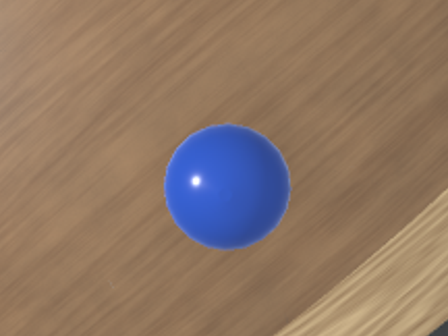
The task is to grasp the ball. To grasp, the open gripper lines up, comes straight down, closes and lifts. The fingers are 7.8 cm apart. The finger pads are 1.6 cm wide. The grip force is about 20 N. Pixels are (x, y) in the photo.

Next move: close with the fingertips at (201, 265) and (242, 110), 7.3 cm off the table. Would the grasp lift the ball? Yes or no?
No
